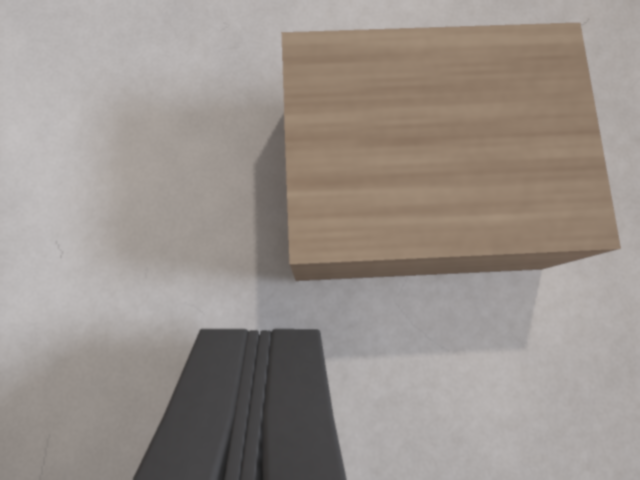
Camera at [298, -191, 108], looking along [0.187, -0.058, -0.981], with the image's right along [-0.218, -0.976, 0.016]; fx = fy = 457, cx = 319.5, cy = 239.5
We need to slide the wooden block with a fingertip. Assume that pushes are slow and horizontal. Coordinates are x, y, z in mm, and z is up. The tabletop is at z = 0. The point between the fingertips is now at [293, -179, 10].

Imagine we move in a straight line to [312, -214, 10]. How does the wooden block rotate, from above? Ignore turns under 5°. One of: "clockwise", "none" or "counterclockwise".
none
